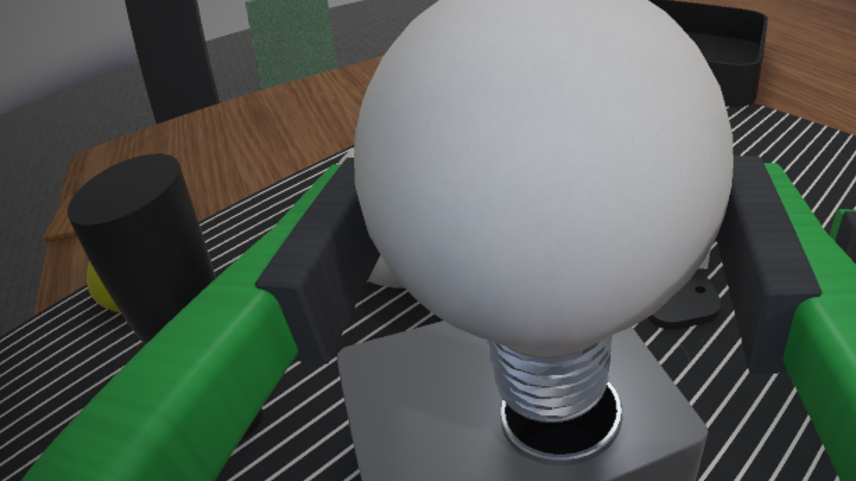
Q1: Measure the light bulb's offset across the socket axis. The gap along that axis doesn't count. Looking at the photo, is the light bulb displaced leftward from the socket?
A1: Yes

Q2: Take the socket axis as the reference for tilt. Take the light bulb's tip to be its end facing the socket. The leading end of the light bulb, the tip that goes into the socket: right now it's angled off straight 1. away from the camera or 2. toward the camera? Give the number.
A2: 1
